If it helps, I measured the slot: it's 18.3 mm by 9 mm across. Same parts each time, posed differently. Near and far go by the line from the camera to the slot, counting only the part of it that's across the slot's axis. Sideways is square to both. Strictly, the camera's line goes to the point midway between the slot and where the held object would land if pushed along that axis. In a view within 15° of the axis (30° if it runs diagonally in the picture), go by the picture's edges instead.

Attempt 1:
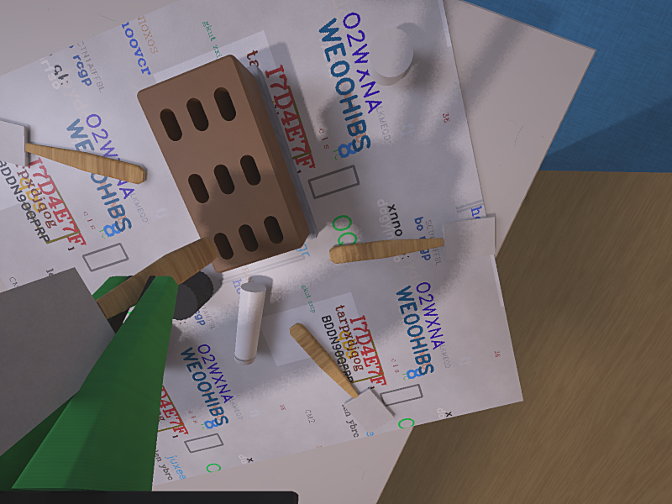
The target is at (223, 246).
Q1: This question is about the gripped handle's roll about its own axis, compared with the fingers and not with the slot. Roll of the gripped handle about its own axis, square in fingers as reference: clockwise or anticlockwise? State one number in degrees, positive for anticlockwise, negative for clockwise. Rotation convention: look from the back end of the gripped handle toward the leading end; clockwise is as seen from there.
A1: 21

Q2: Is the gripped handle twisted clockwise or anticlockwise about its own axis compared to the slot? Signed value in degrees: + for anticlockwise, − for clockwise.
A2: 3

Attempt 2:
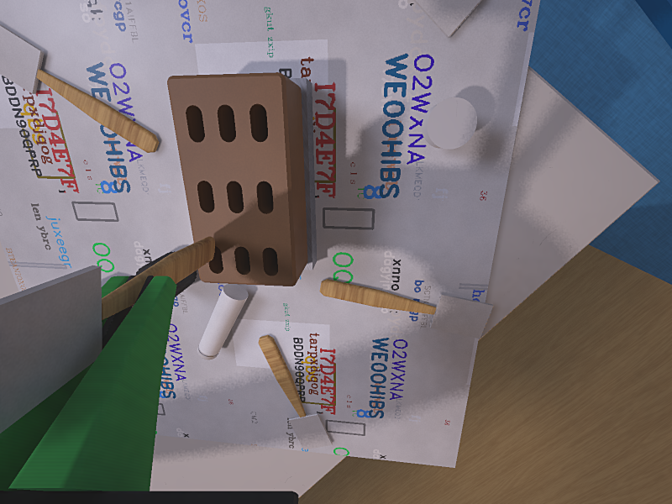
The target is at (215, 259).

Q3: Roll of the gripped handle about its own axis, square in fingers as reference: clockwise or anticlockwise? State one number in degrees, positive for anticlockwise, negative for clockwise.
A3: -9

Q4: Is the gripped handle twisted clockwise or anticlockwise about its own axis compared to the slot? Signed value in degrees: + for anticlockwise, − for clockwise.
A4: -9

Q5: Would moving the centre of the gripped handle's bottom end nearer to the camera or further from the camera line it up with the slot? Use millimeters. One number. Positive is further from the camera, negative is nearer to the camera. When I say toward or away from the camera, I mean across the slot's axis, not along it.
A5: 5

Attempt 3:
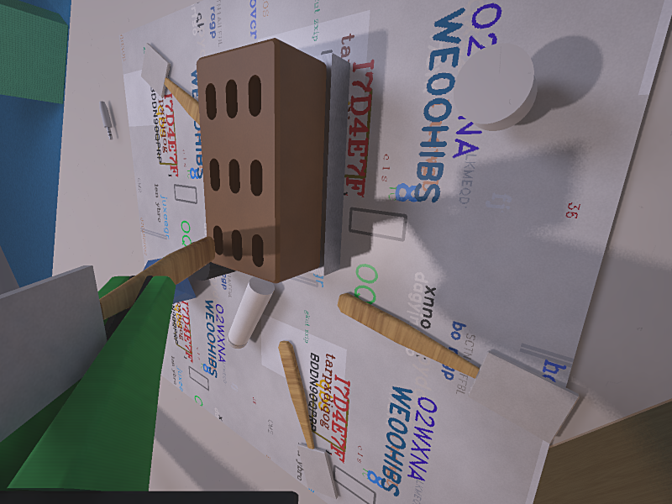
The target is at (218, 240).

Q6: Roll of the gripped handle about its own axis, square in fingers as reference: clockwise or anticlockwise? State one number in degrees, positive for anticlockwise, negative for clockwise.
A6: 0

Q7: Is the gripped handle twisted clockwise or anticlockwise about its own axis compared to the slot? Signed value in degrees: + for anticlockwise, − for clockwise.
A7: 3

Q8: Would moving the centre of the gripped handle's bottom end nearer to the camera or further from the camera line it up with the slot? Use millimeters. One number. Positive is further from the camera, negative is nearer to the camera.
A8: -1

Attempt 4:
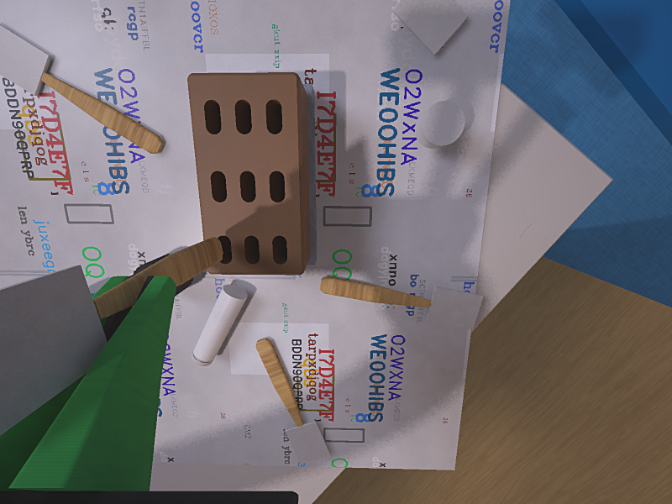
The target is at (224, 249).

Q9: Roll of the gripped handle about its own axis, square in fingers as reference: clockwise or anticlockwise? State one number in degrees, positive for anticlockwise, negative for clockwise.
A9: 9

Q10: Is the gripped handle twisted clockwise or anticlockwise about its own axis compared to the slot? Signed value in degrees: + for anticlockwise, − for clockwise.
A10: 9

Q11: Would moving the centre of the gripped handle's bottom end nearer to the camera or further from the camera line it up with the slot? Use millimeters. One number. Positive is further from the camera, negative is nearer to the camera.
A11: 2

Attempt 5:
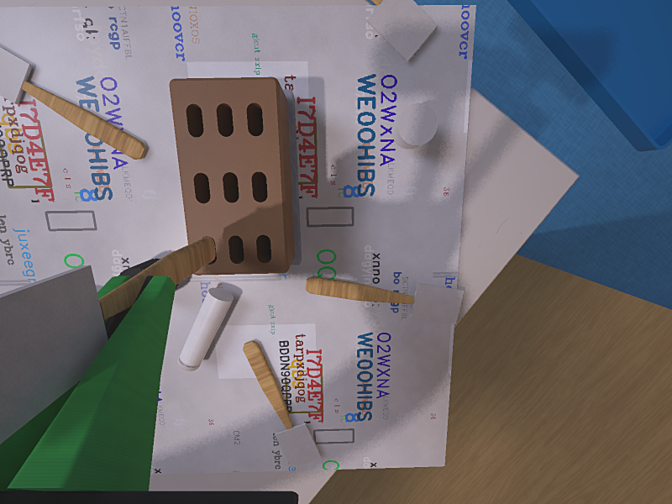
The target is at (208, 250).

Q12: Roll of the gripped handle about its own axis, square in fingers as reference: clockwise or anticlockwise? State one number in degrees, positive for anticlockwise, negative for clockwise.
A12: 2

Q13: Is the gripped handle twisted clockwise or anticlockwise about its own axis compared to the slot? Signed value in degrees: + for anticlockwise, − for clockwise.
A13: 1

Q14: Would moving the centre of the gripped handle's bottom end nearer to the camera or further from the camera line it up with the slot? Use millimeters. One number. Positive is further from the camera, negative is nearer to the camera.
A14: 8

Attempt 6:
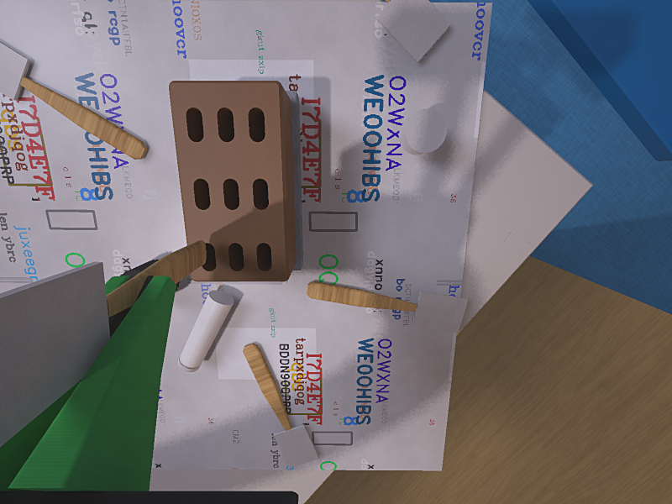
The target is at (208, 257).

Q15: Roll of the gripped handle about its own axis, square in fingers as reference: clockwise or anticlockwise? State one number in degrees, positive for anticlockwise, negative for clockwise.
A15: -3

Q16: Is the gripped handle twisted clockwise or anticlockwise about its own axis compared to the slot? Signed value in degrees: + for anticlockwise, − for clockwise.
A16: -3

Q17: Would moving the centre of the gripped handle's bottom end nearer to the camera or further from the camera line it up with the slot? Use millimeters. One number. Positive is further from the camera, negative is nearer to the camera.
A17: 3

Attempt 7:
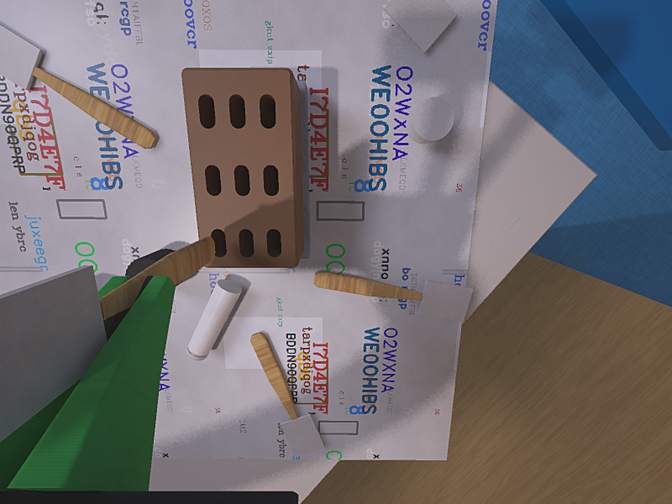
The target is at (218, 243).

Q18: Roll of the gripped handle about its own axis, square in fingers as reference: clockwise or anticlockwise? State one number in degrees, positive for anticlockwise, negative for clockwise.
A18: 0

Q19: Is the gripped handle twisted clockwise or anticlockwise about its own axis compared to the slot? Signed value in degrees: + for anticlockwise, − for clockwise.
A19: 0

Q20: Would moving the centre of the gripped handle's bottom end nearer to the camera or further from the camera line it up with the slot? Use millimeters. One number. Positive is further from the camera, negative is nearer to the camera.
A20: 0

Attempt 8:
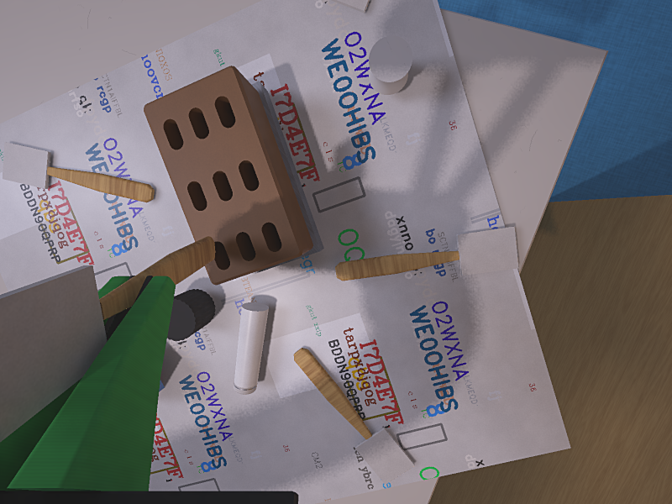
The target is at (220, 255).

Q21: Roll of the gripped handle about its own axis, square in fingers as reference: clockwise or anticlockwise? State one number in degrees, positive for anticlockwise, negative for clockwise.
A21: 0

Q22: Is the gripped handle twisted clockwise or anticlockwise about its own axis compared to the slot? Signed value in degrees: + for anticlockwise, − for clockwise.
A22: -20

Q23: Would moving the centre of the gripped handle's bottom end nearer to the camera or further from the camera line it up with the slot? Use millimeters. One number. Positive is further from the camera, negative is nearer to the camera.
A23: -1
